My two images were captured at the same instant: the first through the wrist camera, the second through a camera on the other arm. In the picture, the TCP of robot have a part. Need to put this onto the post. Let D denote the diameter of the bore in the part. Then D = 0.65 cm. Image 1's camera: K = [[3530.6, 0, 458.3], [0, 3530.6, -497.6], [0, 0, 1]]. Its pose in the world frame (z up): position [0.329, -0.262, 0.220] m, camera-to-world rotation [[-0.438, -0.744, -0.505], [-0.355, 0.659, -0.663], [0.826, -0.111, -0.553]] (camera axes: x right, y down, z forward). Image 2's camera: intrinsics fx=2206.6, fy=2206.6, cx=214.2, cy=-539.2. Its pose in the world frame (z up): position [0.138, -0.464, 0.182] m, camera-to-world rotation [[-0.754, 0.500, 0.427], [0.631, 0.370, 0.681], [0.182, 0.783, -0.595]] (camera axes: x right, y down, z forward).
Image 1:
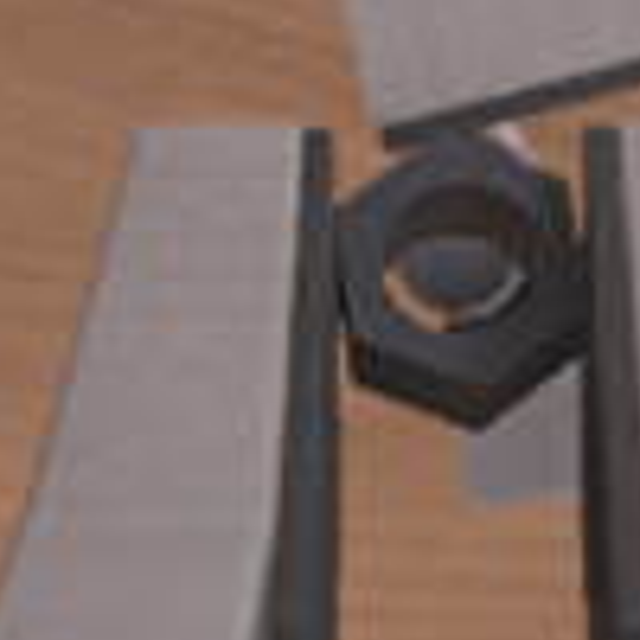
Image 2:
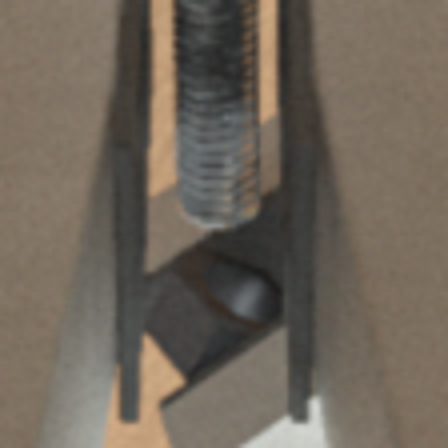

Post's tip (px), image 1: (457,249)
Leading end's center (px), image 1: (456,309)
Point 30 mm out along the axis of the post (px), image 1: (456,314)
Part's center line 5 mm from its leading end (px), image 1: (462,257)
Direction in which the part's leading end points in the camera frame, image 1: [-0.05, 0.59, 0.80]
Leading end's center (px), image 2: (244,292)
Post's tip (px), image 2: (218,202)
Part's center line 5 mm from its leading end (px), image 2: (212,353)
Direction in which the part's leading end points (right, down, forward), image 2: [0.44, -0.89, -0.11]
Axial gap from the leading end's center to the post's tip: 7.8 mm
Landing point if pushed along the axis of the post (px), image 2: (243,197)
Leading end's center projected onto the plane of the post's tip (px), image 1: (456,292)

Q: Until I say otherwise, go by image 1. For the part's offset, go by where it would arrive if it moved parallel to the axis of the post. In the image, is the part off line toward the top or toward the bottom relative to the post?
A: Toward the bottom

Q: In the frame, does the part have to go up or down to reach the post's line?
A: It has to go up in the frame.

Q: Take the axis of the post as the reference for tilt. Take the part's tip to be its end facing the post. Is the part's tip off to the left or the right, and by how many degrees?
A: The left, 3°

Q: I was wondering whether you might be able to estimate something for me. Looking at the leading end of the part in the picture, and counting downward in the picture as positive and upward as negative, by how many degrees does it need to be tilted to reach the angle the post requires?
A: -29°

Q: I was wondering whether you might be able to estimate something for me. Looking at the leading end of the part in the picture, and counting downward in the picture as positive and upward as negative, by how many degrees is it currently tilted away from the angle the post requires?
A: +29°

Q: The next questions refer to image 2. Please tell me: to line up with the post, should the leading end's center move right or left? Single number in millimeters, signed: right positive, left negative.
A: -1.8

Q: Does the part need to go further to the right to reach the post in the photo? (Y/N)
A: N
